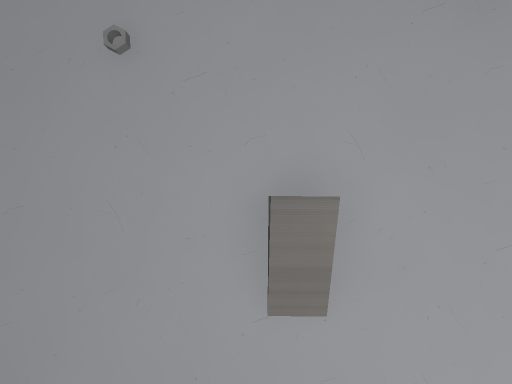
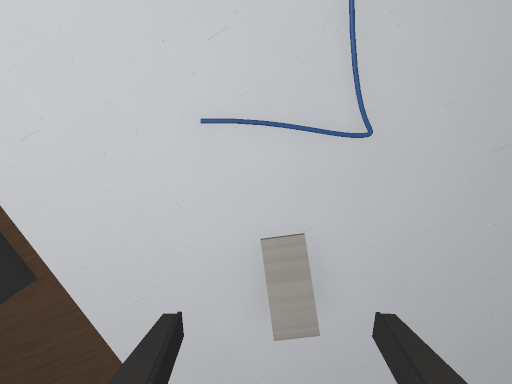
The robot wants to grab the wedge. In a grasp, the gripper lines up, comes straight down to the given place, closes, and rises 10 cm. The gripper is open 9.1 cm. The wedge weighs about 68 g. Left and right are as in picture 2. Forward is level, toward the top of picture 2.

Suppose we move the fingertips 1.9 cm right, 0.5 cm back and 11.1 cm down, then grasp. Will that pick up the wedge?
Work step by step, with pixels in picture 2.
Open fingertips: (239, 234) and (339, 234)
Their height above the table: 1.5 cm
Way in: clear.
Between the pads: nothing. They close 1.1 cm short of it.
Answer: No
